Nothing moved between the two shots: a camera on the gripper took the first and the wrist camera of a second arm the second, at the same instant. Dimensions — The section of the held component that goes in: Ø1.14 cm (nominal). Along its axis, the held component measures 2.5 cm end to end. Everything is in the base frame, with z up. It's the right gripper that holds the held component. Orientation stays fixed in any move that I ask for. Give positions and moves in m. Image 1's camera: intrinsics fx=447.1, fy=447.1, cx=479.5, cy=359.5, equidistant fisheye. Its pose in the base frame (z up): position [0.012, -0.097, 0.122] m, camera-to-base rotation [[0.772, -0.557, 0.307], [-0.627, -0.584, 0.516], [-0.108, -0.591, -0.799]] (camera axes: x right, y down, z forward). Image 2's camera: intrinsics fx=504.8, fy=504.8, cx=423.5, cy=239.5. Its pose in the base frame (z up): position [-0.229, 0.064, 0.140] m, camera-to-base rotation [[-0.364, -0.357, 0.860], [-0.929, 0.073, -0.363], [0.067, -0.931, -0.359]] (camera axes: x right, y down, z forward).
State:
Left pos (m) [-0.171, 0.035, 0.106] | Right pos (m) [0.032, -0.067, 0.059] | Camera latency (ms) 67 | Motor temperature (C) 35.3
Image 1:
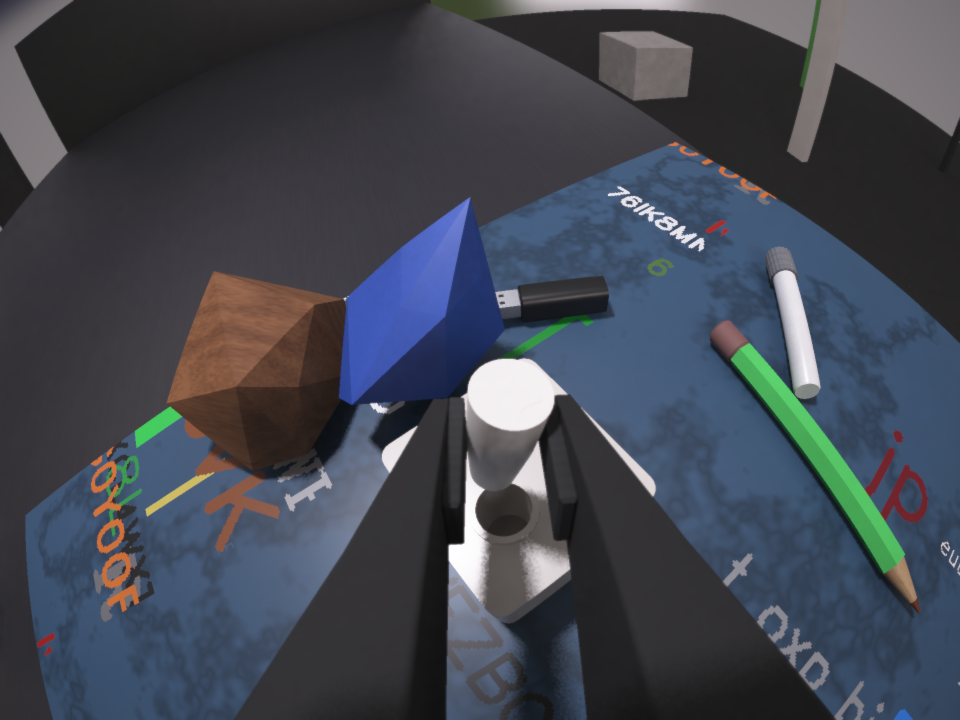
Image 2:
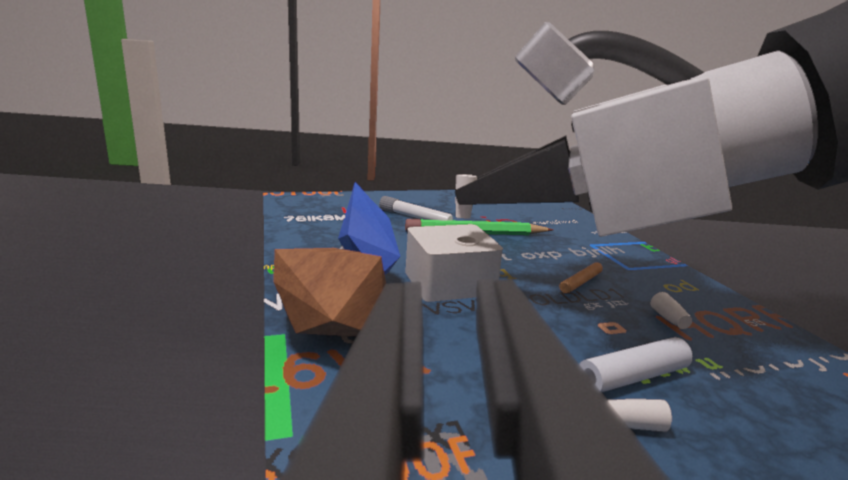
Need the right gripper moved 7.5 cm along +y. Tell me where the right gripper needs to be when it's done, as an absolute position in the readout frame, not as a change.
[0.032, 0.008, 0.059]
